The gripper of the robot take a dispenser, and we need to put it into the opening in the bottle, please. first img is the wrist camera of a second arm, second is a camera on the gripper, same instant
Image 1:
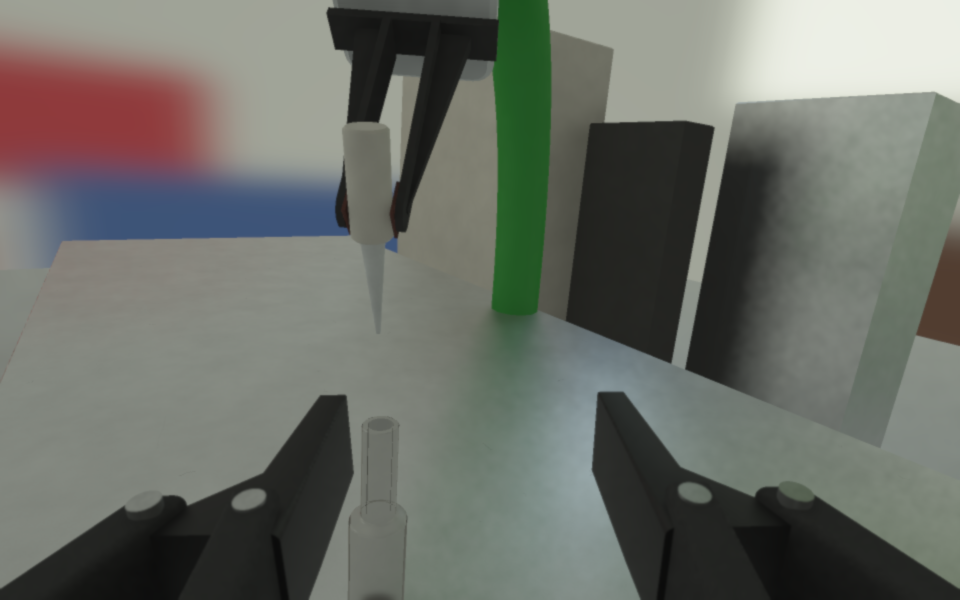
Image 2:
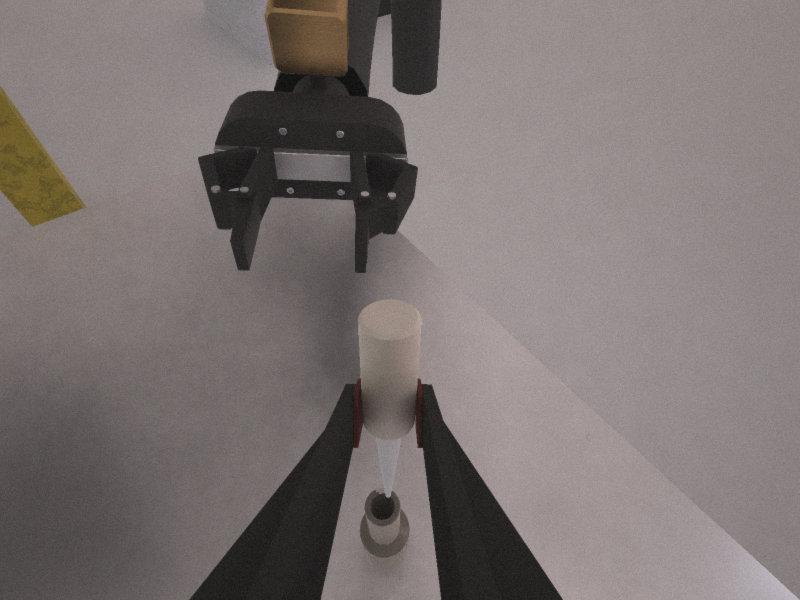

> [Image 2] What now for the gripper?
Tilt the dispenser's top 15° down in the image, pivoting on its bottom. Shift the dispenser 3 mm left and 6 mm up in the image. Then push it straight in.
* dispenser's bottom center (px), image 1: [378, 332]
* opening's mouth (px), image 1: [380, 424]
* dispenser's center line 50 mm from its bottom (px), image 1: [371, 227]
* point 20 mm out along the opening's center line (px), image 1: [381, 384]
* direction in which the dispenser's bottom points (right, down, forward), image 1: [-0.05, 0.87, 0.50]
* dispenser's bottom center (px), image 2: [388, 495]
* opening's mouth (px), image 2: [382, 506]
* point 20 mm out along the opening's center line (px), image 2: [381, 494]
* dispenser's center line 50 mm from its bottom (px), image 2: [388, 410]
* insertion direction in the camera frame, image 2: [-0.01, 0.62, 0.78]
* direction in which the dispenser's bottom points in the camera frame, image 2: [-0.02, 0.80, 0.60]
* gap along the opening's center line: 42 mm
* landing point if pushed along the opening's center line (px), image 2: [389, 519]
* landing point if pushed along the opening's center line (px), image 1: [376, 418]
